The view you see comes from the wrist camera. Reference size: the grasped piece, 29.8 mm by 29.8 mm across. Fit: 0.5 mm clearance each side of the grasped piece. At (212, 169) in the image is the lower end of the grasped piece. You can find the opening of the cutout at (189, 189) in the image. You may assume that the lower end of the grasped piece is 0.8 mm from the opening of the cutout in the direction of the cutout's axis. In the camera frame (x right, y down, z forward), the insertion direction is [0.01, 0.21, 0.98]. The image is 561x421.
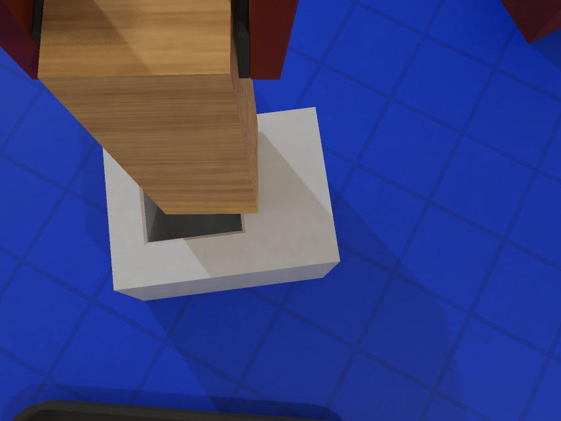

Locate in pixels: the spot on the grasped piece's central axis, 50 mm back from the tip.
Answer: (188, 112)
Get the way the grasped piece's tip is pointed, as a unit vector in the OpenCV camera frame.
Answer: [0.05, 0.21, 0.98]
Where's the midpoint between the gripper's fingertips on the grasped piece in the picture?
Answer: (157, 32)
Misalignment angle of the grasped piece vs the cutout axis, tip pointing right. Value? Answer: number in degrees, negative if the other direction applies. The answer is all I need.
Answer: 2.2
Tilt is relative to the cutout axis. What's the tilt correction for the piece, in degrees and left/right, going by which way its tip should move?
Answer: 2.2° left
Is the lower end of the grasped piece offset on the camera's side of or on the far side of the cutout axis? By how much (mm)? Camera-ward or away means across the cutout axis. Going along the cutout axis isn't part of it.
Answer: far side, 3.8 mm
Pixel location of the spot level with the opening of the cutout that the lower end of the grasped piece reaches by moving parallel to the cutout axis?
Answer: (212, 170)
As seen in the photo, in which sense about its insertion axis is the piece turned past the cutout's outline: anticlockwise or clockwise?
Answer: clockwise
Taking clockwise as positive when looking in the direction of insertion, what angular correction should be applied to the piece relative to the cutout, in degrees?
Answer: -7.3°
